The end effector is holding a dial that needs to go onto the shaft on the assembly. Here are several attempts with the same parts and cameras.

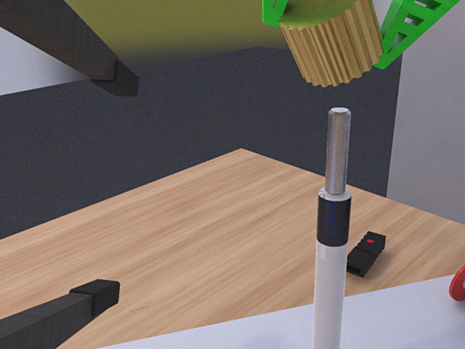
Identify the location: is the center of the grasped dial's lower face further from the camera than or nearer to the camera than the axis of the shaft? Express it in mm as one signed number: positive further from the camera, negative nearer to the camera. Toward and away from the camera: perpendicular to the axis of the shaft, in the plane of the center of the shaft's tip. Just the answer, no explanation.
3.3

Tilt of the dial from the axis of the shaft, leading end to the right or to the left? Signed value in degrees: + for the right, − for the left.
18.8

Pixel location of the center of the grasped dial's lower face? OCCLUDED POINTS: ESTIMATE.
(341, 58)

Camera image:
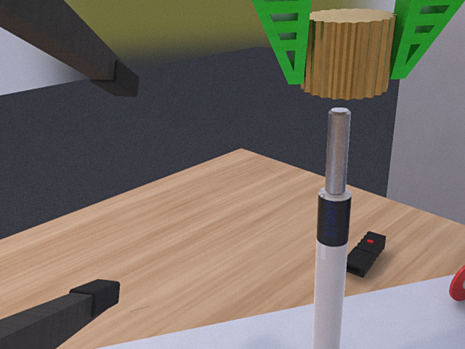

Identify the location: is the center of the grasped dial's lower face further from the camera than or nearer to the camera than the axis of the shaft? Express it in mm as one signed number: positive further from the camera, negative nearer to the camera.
-2.0

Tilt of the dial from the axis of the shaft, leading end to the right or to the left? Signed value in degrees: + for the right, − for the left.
-1.0

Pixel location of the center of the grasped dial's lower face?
(343, 86)

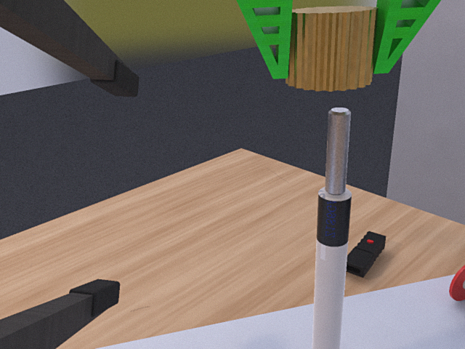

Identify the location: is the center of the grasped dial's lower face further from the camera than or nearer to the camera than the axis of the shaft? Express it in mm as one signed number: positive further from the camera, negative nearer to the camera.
-2.0

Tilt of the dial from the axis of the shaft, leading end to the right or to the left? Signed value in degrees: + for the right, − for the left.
0.0

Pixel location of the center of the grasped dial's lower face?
(327, 81)

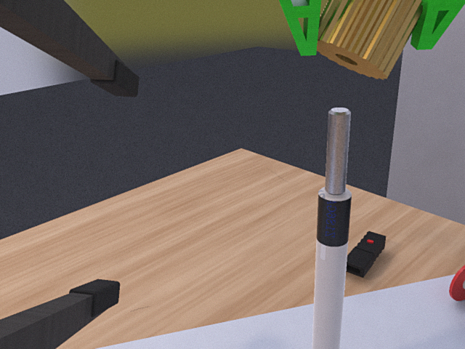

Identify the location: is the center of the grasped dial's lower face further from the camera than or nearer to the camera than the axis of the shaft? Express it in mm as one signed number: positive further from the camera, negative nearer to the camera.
-2.7

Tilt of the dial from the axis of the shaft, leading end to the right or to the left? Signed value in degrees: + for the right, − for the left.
-24.8

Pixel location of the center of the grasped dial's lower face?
(346, 59)

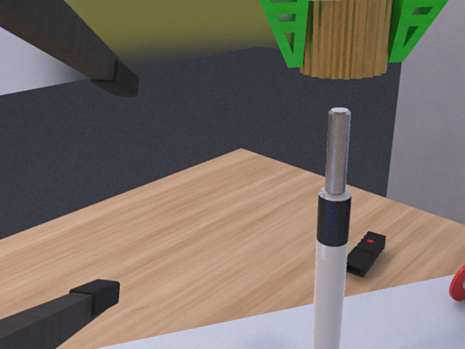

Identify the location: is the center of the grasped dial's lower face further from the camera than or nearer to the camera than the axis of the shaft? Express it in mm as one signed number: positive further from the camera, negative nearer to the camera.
0.0

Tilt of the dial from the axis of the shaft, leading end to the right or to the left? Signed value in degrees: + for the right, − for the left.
0.0

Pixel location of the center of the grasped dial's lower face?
(342, 70)

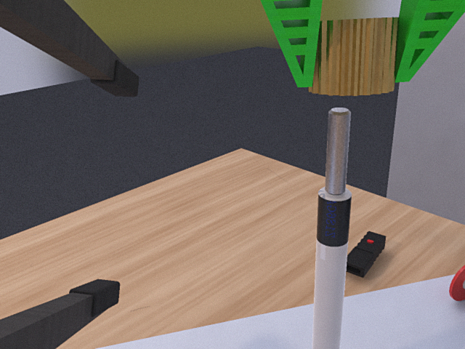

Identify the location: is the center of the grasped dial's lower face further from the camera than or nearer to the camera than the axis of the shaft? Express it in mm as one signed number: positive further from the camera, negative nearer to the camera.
0.7

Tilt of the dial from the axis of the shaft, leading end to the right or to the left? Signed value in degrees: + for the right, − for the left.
1.4

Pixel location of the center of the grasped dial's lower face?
(349, 89)

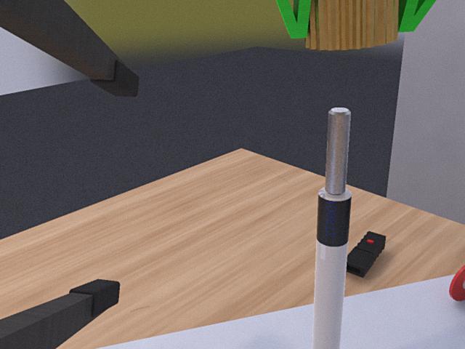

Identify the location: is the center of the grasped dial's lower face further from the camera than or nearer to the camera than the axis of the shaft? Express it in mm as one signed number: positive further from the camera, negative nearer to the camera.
-3.6

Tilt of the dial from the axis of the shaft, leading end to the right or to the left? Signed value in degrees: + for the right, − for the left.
4.0

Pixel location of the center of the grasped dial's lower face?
(350, 41)

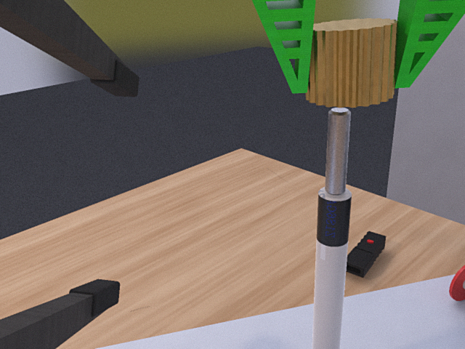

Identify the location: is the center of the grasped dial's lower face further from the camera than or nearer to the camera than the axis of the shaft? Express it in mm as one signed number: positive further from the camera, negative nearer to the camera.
-3.6

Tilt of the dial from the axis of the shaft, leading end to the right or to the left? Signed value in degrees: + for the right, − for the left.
2.7

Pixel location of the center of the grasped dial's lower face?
(348, 95)
